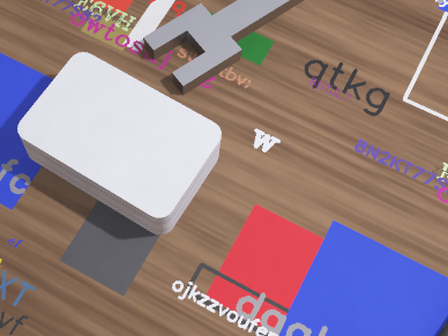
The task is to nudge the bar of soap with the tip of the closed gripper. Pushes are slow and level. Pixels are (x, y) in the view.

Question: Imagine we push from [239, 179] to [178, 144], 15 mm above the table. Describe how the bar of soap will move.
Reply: It slides, and turns counterclockwise by about 10° (seen from above).
